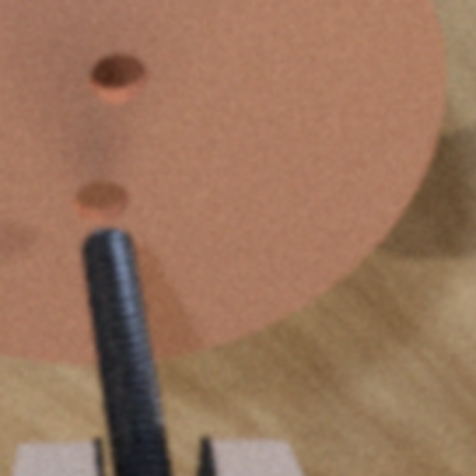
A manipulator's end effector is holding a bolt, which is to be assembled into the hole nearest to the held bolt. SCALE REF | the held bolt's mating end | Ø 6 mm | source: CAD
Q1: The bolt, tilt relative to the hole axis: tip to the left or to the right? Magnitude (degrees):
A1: 1° left
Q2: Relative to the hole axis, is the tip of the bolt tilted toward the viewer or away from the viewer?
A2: toward
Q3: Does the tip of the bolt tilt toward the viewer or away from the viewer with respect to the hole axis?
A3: toward
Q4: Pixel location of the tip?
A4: [106, 244]
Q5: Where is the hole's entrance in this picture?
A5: [101, 202]
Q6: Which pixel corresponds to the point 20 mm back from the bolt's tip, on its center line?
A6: [129, 387]
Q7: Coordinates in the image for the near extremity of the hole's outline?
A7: [99, 181]
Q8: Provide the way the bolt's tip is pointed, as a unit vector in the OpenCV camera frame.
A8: [-0.08, -0.76, 0.65]
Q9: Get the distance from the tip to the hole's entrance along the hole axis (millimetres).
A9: 7.1
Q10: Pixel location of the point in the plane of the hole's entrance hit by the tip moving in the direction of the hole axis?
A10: [101, 202]
